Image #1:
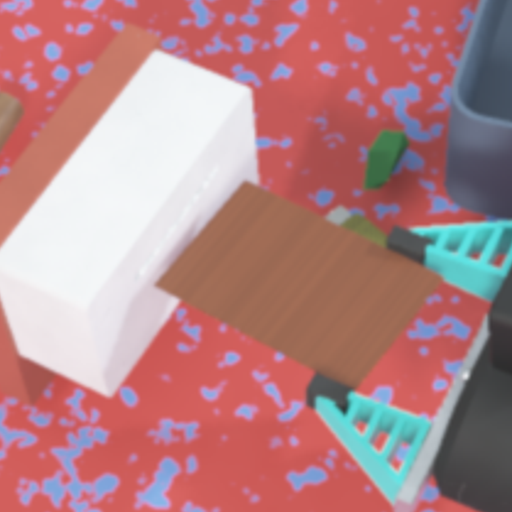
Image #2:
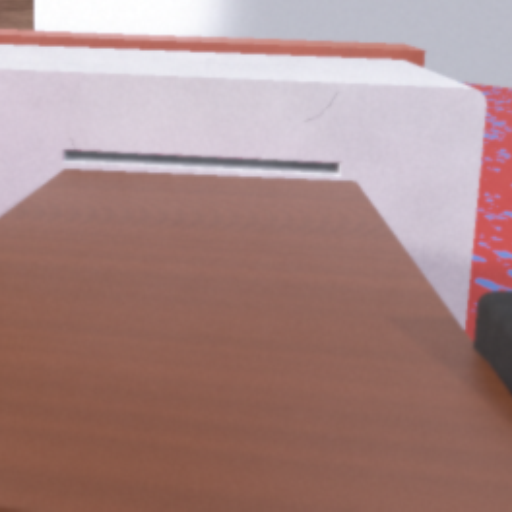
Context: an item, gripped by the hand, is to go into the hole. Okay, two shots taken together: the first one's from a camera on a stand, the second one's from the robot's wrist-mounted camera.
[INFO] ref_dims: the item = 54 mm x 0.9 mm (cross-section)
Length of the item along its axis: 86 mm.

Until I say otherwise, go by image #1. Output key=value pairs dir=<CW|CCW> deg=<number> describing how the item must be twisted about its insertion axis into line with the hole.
dir=CW deg=2

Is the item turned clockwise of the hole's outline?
No.

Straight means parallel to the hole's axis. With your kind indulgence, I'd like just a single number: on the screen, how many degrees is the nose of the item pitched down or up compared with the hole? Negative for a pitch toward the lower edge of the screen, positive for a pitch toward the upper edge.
+3°

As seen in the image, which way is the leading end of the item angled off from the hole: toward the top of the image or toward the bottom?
top

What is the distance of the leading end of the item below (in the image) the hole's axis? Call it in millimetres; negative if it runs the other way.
-0.5

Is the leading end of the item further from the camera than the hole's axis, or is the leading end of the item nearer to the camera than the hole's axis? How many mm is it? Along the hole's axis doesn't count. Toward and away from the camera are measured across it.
0.2 mm further

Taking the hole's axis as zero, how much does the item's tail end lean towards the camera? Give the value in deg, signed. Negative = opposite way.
8

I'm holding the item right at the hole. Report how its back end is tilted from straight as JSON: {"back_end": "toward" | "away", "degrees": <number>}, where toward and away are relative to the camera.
{"back_end": "toward", "degrees": 8}
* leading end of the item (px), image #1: [199, 231]
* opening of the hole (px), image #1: [176, 223]
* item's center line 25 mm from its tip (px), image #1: [255, 260]
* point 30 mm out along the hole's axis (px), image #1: [249, 255]
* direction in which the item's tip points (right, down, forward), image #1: [-0.80, -0.47, 0.37]
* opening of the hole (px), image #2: [199, 162]
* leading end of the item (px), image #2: [204, 176]
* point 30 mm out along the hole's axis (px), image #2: [206, 219]
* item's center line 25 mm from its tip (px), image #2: [193, 214]
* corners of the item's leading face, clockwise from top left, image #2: [71, 168], [347, 180], [347, 185], [71, 173]
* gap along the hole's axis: 9.4 mm
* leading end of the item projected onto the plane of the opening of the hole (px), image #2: [202, 161]
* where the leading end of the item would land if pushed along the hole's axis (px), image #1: [177, 221]

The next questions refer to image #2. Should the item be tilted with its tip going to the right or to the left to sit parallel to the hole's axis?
left

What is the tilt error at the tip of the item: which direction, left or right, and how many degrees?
Right, 5°
